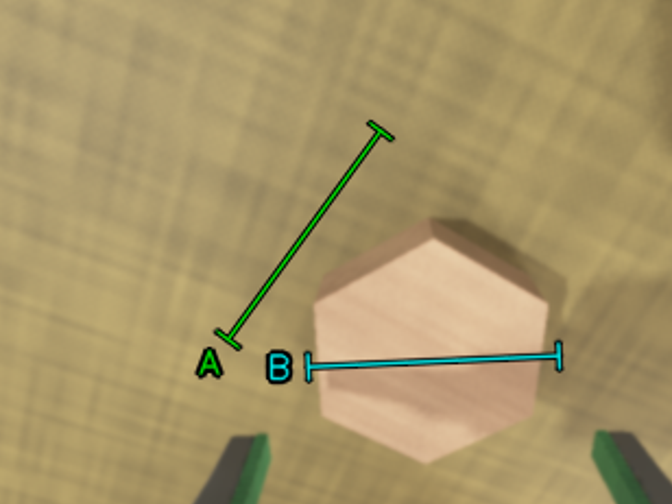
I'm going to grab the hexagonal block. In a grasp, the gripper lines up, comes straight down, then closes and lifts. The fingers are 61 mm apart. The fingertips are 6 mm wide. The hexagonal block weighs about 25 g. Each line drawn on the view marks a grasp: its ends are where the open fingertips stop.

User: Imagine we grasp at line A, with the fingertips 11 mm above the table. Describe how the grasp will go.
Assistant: The fingers miss it, and close on air.
